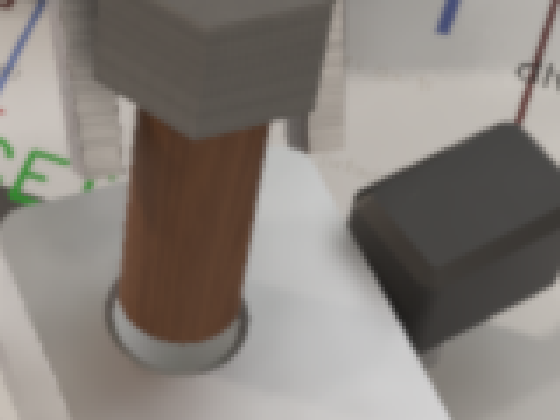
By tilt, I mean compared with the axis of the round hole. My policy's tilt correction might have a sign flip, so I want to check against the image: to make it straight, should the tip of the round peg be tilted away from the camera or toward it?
The tip should be tilted away from the camera.
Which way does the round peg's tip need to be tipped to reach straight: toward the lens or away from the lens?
Away from the lens, by 6°.
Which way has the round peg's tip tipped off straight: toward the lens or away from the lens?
Toward the lens, by 6°.
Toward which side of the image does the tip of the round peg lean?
Right
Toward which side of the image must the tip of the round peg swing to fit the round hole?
Left
